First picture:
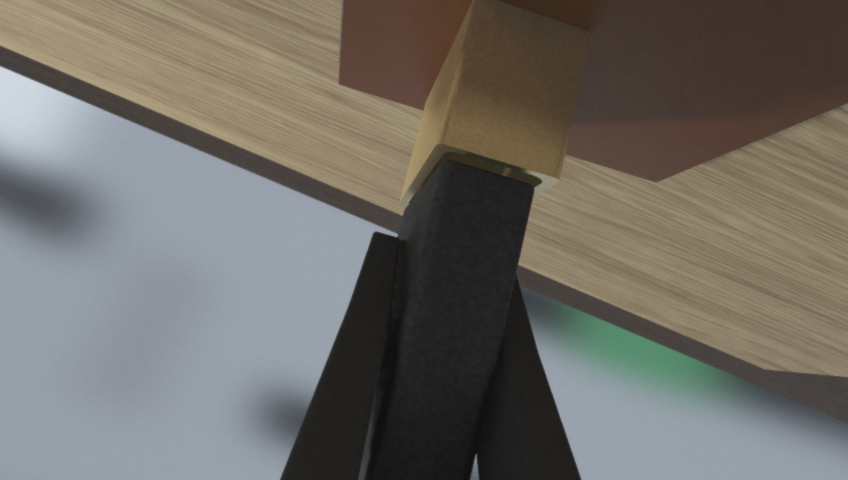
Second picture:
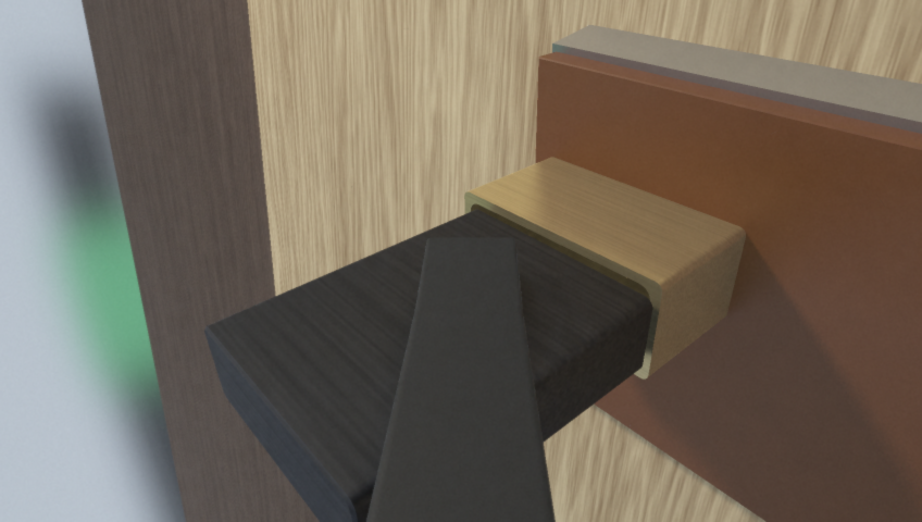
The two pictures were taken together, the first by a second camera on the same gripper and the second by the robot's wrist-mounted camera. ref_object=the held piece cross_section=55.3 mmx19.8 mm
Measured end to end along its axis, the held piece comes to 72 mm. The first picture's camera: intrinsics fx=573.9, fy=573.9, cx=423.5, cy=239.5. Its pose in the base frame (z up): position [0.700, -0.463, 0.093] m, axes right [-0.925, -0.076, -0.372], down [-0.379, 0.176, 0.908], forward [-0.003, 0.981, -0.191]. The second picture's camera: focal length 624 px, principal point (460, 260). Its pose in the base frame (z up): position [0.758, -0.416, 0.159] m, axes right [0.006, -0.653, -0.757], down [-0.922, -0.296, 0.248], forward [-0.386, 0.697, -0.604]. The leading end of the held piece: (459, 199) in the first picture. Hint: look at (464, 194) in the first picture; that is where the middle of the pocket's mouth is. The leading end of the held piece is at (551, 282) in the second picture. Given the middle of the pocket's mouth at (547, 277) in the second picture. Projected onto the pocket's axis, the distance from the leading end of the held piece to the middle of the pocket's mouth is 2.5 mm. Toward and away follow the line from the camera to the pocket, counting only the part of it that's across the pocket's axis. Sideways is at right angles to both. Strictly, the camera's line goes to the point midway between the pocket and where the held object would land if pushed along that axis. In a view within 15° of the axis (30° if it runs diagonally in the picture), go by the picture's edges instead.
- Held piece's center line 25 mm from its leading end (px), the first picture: (434, 298)
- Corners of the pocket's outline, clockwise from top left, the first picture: (446, 149), (547, 179), (475, 224), (406, 205)
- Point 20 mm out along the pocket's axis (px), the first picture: (445, 271)
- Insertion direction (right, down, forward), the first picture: [0.24, -0.95, 0.18]
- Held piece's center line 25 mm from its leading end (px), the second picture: (473, 326)
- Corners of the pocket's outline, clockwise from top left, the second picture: (470, 200), (652, 289), (639, 369), (472, 268)
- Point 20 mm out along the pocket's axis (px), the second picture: (488, 310)
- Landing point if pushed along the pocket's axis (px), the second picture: (558, 278)
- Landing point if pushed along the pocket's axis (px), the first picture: (461, 189)
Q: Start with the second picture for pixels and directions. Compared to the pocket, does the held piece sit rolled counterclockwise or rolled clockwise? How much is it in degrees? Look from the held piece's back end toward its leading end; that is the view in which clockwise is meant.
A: 0.7 degrees clockwise
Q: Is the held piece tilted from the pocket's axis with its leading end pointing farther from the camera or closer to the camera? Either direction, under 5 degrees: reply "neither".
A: neither
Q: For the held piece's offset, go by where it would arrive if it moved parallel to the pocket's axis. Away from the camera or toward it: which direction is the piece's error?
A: Toward the camera.
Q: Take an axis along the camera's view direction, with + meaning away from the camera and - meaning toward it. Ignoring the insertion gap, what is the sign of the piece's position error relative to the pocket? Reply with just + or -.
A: -
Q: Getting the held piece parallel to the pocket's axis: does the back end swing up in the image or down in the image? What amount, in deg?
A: 0.0 degrees
